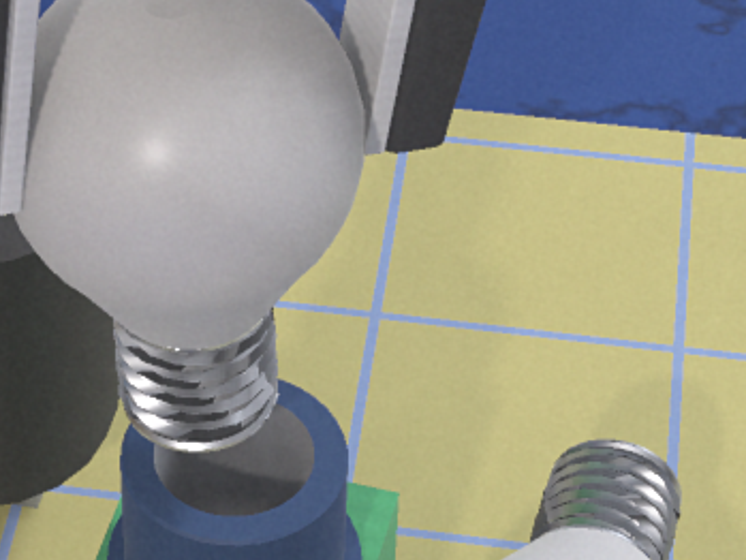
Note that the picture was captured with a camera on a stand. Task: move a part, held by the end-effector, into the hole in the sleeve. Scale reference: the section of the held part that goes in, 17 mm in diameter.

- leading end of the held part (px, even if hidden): (199, 395)
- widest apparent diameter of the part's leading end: 145 px
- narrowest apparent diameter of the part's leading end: 109 px
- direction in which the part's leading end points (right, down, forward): [0.08, 0.65, 0.76]
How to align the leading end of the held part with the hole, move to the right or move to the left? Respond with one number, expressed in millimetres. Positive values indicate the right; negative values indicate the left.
4
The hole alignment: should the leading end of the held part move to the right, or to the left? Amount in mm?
4 mm right
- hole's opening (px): (233, 454)
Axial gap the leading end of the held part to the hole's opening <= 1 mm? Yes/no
no
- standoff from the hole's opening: 10 mm
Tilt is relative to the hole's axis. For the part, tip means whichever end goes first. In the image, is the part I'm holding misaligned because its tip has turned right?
Yes
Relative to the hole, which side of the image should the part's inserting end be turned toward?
Left
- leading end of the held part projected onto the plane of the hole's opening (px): (200, 455)
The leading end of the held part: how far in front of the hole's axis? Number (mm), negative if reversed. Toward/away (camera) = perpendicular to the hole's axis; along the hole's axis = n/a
0
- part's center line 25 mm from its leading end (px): (187, 232)
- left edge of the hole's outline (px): (153, 454)
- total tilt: 2°
